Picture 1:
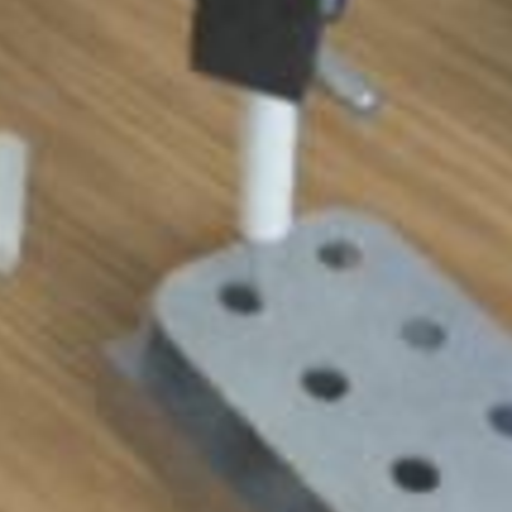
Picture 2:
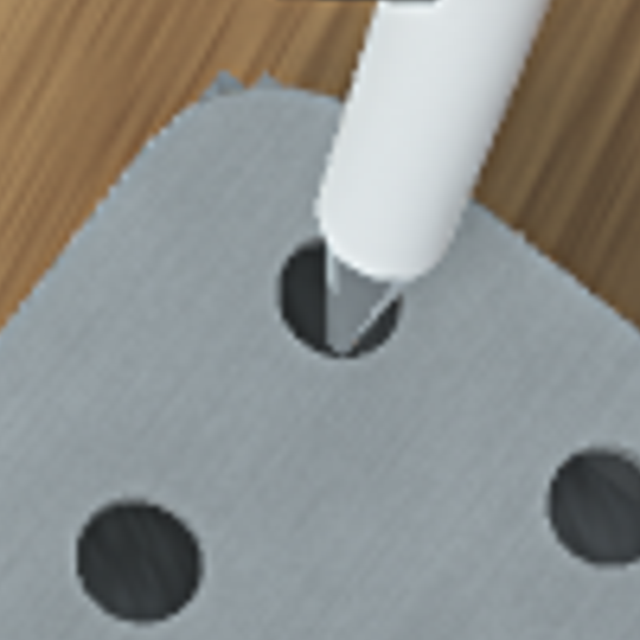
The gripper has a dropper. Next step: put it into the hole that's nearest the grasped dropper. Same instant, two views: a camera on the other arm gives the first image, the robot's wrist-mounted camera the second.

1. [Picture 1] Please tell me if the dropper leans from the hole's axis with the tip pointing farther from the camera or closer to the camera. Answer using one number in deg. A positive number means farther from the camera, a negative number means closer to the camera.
-5
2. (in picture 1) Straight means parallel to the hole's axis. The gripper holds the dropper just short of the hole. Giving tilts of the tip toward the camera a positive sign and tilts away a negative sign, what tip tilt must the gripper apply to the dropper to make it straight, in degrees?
-5°
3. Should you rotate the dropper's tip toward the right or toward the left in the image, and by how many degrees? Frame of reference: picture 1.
Toward the left, 9°
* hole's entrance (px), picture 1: (241, 297)
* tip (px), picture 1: (260, 302)
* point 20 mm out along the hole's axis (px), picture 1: (258, 223)
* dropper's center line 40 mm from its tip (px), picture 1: (266, 133)
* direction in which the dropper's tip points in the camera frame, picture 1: [-0.05, 0.73, 0.68]
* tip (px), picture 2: (339, 344)
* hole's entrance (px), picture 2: (340, 295)
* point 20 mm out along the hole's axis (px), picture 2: (372, 198)
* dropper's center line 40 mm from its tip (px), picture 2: (447, 43)
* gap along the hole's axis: 0.3 mm
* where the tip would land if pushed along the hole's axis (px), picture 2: (338, 345)
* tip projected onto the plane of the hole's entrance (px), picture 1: (260, 303)
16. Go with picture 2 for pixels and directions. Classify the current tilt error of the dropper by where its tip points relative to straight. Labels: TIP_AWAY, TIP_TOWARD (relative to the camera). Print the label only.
TIP_TOWARD
